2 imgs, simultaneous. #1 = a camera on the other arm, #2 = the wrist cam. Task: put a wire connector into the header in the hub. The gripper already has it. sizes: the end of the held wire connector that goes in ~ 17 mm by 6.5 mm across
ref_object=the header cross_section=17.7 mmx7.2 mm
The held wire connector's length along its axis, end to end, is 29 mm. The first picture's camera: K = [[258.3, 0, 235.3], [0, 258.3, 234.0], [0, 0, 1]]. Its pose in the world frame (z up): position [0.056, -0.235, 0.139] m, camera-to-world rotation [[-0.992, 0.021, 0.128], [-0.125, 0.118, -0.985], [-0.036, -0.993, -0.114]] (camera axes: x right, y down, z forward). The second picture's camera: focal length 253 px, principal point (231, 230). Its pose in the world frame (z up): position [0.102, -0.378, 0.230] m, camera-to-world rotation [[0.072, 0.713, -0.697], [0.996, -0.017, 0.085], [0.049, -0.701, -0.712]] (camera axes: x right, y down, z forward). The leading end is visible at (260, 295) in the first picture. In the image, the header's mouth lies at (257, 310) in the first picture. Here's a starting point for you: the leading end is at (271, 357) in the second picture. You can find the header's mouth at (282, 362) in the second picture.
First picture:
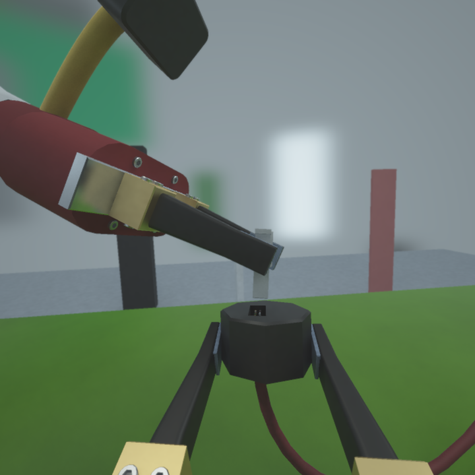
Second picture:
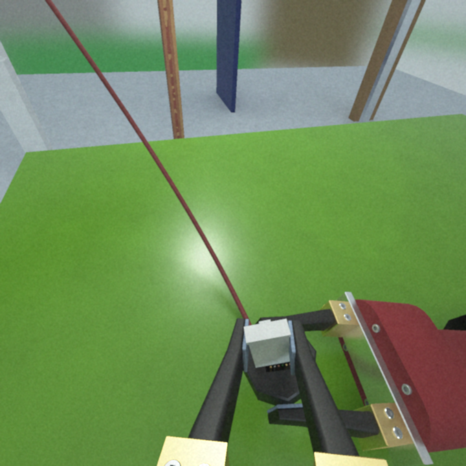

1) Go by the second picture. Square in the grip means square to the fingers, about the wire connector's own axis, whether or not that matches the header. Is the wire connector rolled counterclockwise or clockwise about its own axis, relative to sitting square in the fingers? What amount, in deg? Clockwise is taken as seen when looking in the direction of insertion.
Counterclockwise, 12°

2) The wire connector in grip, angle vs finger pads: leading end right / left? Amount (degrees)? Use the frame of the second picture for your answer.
Right, 4°

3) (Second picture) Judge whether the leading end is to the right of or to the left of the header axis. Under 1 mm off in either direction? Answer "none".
Left

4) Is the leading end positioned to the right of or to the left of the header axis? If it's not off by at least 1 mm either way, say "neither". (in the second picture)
Left

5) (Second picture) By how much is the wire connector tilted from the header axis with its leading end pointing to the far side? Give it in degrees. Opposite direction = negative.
-2

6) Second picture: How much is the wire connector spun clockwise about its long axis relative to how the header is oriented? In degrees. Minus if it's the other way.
-1

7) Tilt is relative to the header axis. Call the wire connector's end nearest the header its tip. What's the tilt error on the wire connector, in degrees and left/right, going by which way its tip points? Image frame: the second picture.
5° right

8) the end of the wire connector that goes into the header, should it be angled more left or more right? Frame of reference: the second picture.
left
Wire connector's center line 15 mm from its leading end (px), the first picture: (261, 262)
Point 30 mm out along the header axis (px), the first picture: (256, 241)
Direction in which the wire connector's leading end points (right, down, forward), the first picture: [-0.05, 0.99, -0.10]
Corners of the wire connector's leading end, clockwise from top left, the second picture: (253, 354), (286, 348), (290, 361), (255, 367)
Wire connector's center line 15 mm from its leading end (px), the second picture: (269, 345)
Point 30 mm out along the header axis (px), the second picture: (285, 339)
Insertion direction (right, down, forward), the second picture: [0.10, 0.69, 0.72]
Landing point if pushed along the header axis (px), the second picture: (271, 361)
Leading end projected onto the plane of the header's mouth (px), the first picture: (260, 307)
